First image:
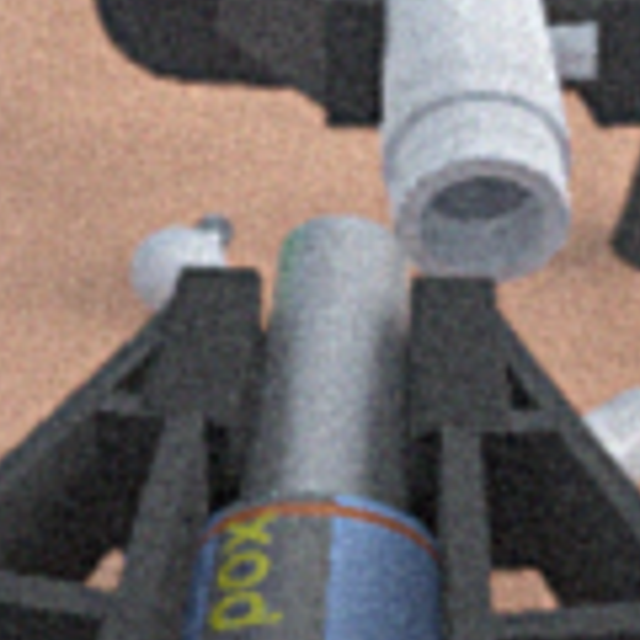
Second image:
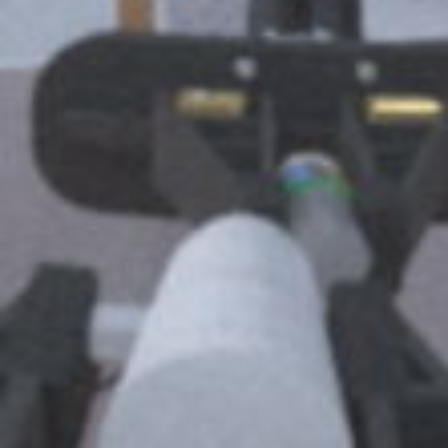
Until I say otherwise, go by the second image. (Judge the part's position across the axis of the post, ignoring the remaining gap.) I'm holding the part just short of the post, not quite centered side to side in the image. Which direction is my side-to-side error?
Leftward.
